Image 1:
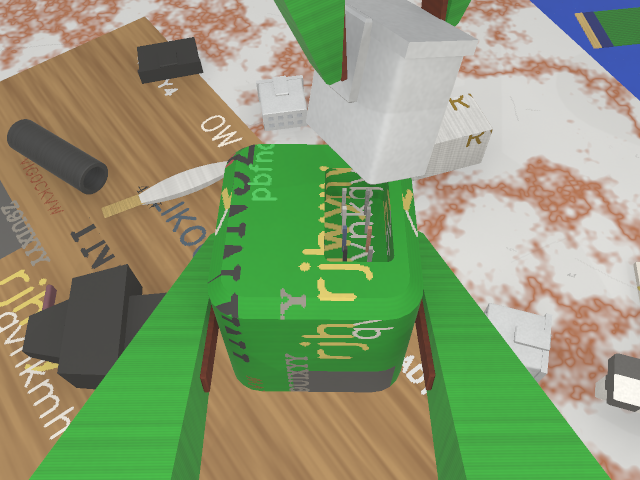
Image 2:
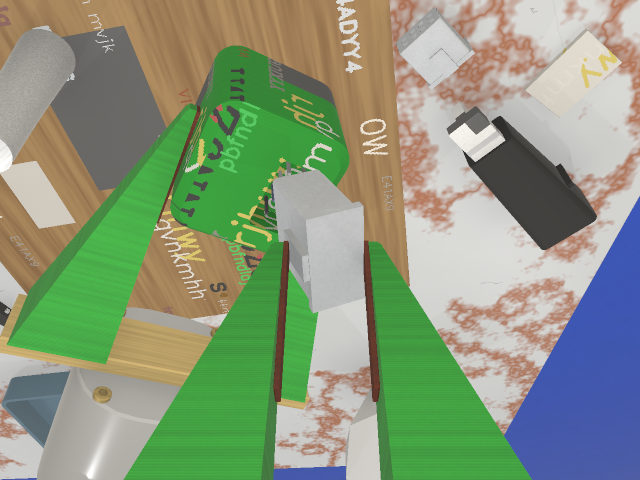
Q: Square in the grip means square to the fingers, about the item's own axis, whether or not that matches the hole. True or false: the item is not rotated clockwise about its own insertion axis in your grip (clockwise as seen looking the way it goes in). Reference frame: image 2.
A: True

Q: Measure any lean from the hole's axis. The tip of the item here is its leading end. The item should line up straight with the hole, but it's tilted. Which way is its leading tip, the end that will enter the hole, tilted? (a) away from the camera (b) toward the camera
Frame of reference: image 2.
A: a

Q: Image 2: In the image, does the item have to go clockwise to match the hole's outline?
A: Yes.

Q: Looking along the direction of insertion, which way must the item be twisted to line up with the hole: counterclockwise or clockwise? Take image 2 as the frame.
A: clockwise

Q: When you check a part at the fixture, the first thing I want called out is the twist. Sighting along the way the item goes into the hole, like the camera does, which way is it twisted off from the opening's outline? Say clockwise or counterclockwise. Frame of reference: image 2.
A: counterclockwise

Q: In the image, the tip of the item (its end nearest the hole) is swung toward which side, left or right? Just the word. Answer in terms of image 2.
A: left

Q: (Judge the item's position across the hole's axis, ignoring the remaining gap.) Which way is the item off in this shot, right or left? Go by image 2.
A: It's off to the right.

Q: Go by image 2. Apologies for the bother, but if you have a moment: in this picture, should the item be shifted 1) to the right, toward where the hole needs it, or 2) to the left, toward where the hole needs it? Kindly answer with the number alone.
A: 2

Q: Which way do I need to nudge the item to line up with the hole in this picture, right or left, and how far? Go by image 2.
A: Left, 2.8 mm

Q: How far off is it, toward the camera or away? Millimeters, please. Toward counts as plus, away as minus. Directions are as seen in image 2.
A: +3.7 mm

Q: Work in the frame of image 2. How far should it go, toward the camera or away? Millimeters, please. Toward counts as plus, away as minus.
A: -3.7 mm

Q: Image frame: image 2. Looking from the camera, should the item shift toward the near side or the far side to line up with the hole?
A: Far side
